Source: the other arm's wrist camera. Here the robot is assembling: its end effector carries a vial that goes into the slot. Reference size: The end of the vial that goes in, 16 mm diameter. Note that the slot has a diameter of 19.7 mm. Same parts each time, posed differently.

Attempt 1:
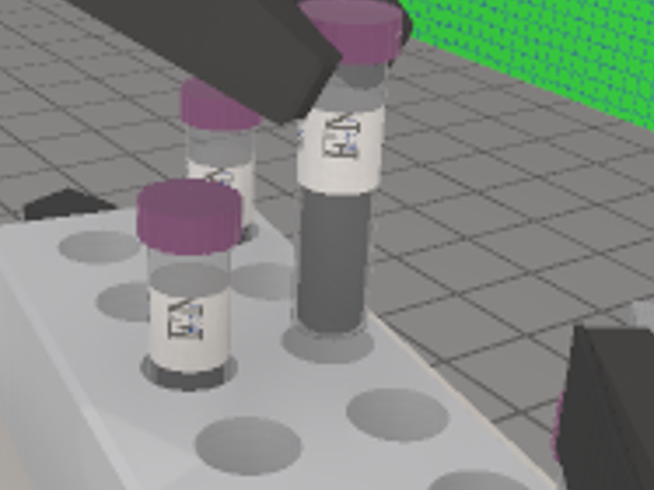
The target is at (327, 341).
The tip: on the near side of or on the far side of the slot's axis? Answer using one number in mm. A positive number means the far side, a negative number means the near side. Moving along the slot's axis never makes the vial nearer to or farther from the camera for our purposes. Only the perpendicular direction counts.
0

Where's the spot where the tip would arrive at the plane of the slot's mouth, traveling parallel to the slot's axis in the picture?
(327, 341)

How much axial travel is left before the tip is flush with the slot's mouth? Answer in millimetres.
4 mm

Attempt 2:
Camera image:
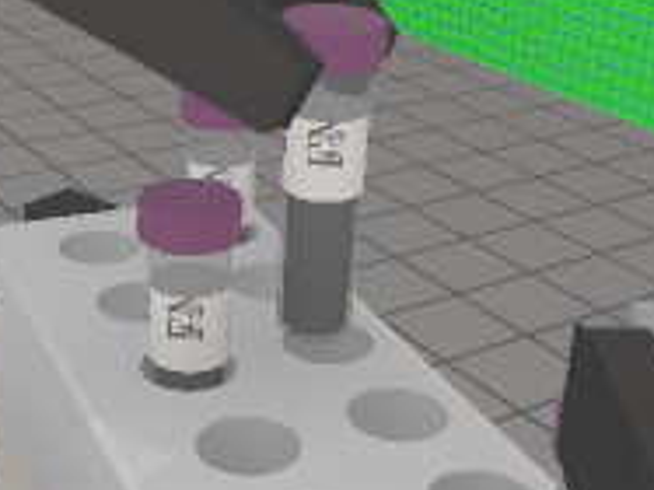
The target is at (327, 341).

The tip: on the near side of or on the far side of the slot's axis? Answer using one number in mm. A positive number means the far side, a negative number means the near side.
2

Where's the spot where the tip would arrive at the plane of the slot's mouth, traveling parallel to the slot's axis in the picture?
(312, 336)

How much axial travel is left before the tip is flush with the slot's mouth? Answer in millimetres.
3 mm

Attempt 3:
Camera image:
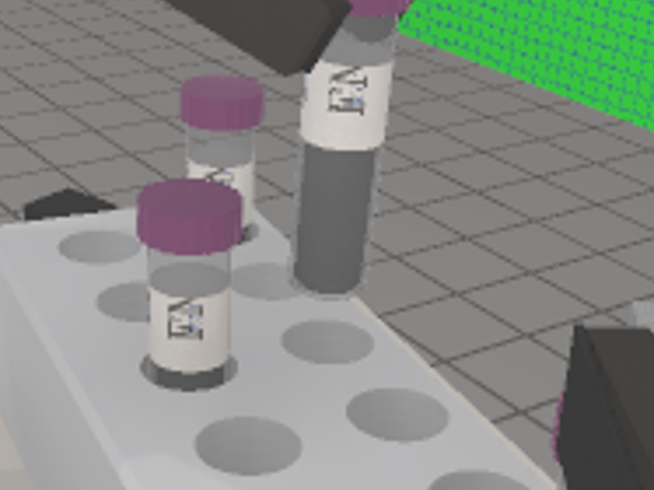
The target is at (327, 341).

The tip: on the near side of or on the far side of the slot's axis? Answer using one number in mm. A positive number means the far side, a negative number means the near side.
-2

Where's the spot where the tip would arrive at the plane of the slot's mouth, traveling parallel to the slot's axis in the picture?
(322, 344)

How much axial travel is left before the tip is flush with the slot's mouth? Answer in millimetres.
14 mm

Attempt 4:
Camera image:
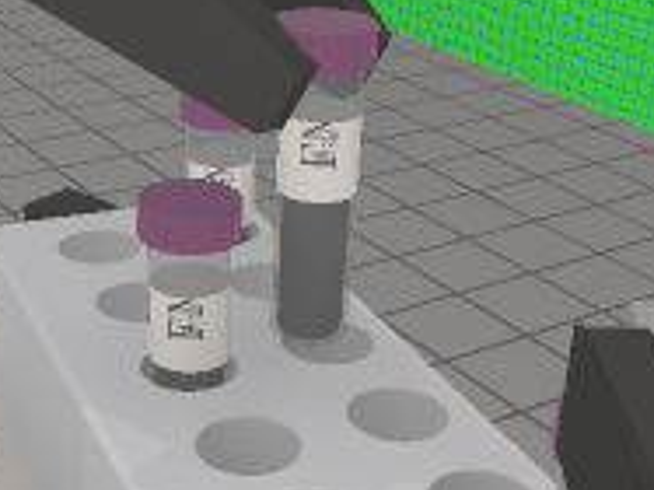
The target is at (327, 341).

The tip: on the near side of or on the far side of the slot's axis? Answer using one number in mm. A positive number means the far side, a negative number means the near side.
2

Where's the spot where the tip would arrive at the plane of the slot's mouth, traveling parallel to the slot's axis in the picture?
(308, 334)

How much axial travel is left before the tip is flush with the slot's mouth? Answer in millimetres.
1 mm

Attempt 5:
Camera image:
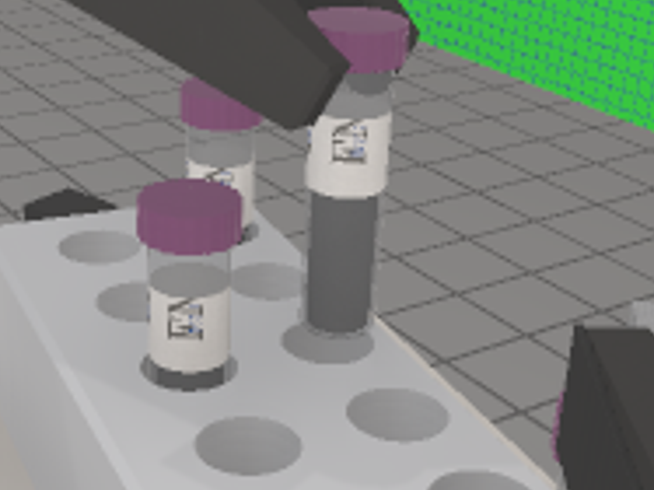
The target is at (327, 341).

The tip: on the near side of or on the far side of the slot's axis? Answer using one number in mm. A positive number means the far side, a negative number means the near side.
7

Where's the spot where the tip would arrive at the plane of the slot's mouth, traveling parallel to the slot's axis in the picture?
(336, 326)

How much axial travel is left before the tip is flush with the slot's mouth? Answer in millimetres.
1 mm

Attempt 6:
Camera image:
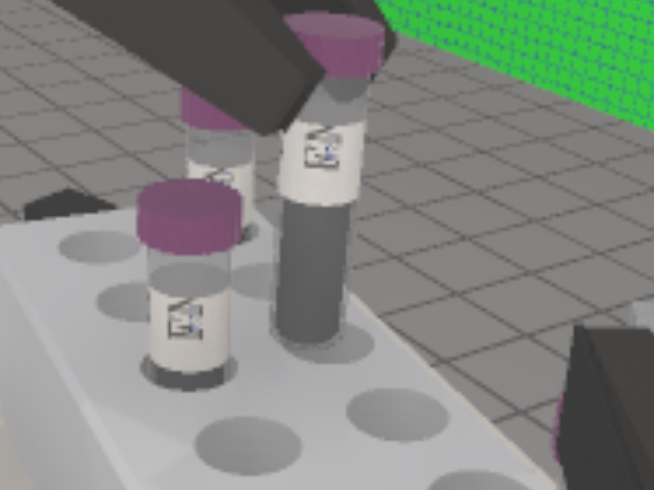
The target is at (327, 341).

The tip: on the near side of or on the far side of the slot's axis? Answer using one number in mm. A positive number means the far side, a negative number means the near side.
2

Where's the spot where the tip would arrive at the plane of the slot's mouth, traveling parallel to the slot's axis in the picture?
(306, 336)

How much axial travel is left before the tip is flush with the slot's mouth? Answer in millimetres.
0 mm

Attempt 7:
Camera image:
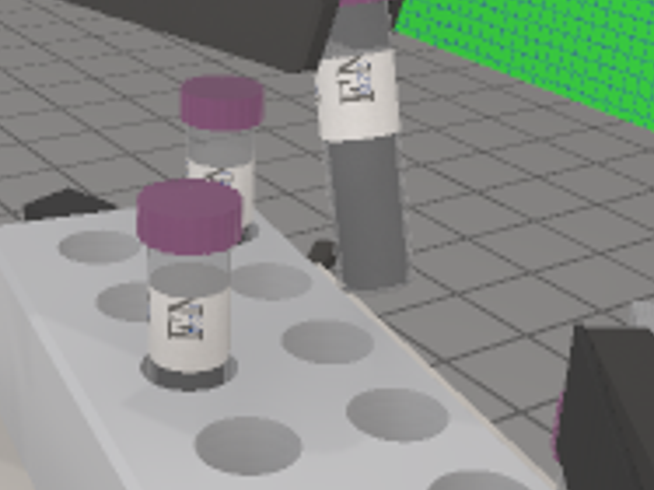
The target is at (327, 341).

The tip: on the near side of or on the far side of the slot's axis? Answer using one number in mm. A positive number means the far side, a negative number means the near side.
7

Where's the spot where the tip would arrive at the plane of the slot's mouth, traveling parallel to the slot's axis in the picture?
(373, 330)

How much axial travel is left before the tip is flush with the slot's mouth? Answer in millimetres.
10 mm

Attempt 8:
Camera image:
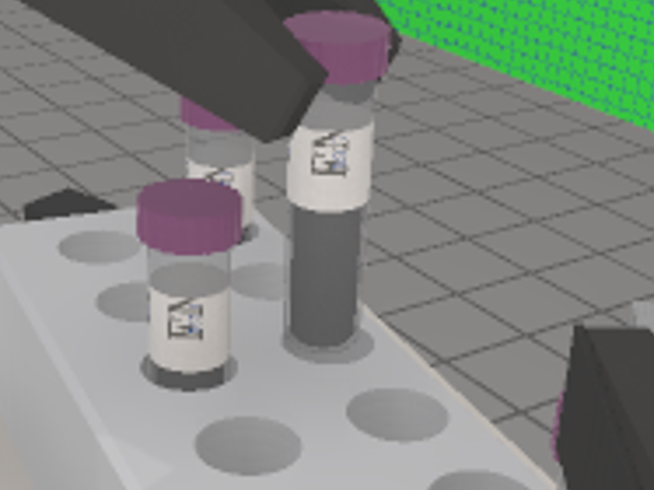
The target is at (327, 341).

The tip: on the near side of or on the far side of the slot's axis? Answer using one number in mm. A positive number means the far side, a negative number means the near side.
-2

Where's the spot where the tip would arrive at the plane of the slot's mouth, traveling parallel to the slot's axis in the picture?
(321, 344)

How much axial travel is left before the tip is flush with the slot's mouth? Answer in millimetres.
2 mm
